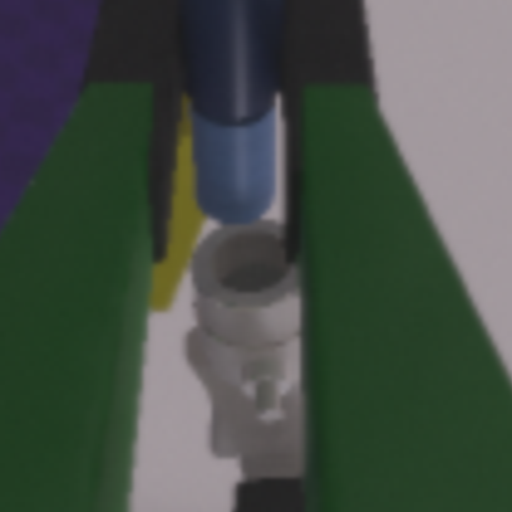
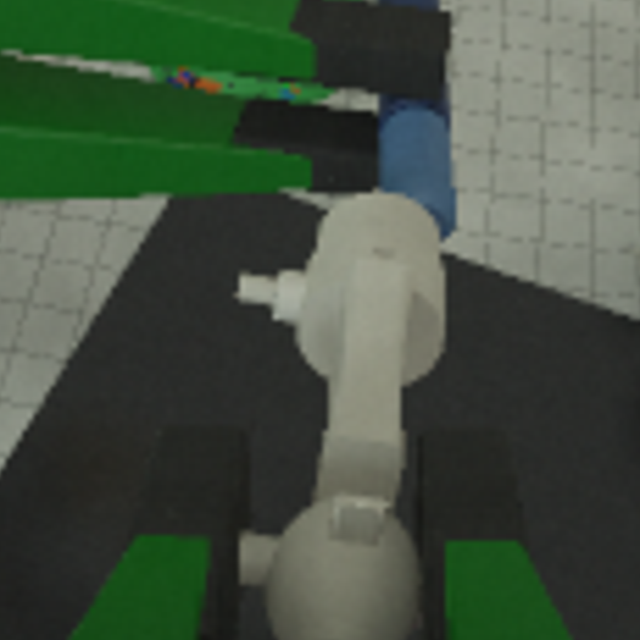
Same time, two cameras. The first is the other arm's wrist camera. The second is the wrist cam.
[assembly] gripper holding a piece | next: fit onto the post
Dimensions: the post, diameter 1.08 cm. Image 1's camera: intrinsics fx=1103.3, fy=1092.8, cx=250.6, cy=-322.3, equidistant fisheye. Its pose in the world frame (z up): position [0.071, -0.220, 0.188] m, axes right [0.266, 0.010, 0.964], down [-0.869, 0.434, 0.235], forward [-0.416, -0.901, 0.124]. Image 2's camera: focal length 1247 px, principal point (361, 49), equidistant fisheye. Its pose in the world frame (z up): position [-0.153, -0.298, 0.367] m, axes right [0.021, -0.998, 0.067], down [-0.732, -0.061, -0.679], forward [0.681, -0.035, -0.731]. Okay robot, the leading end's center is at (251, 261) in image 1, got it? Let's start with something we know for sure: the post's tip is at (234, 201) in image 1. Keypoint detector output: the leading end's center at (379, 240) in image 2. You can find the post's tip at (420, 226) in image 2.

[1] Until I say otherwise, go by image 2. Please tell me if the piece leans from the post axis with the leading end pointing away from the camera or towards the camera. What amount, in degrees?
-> Away, 6 degrees
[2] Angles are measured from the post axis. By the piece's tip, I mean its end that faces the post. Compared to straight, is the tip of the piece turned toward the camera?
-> No
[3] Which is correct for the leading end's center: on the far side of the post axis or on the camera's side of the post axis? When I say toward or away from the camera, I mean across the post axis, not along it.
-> Camera's side
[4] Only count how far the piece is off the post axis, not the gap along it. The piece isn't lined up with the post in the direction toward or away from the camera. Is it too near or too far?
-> Too near
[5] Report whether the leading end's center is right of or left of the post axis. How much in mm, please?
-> Left, 5.9 mm
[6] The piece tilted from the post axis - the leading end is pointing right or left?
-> Right
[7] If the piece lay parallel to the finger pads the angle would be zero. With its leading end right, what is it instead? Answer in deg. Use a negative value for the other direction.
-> +4
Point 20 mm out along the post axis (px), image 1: (236, 276)
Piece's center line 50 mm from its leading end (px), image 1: (278, 428)
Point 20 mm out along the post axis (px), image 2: (426, 322)
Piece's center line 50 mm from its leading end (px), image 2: (352, 504)
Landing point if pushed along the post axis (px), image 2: (379, 212)
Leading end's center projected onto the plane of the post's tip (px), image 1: (250, 236)
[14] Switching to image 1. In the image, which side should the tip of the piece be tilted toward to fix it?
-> Right
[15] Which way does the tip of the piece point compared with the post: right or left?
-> Left
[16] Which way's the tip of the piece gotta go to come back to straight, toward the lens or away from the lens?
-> Toward
